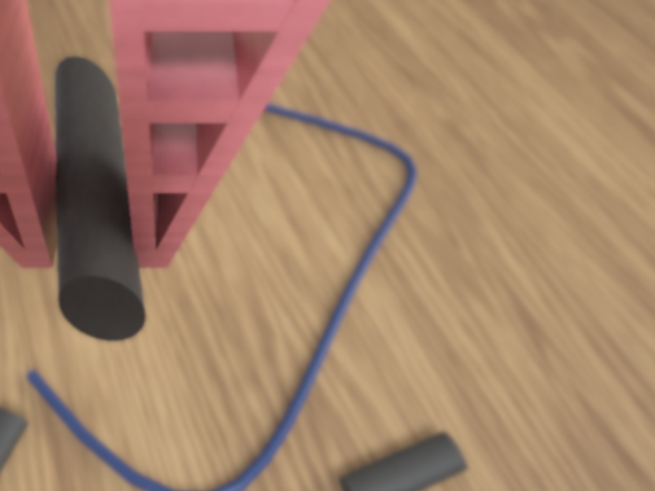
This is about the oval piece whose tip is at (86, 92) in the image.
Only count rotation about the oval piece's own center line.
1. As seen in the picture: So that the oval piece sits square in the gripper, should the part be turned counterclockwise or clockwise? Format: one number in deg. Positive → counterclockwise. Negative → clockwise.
-18.6
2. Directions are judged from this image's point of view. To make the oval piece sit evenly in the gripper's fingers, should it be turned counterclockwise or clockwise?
Clockwise
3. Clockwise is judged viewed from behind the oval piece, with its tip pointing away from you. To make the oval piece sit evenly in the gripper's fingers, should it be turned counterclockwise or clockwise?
Clockwise
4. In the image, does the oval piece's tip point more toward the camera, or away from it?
Away
